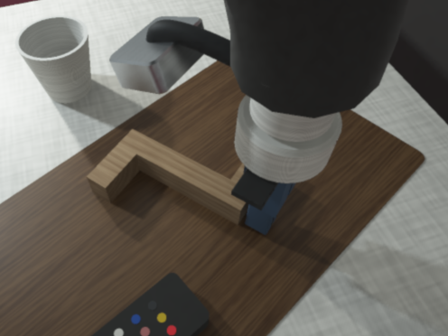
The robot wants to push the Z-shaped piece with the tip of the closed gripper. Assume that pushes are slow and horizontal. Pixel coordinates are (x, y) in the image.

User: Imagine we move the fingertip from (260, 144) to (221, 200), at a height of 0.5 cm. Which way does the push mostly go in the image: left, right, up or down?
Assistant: down

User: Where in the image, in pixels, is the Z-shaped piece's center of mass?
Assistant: (182, 174)

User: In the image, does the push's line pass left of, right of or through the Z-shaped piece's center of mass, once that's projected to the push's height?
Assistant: Right of it

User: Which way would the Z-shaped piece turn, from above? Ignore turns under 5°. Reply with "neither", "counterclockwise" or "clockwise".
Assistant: clockwise
